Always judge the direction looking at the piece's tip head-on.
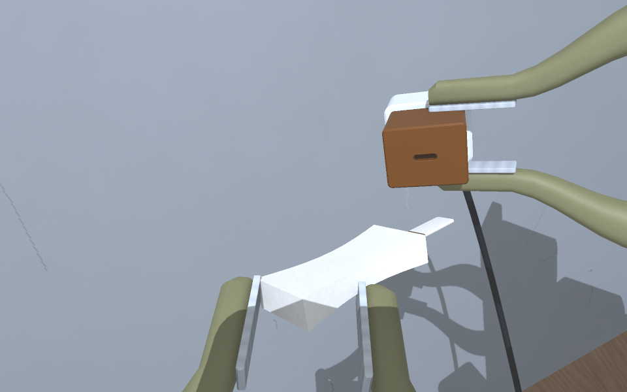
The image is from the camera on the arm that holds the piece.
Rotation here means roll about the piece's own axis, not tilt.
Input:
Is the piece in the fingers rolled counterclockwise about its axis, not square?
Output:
no
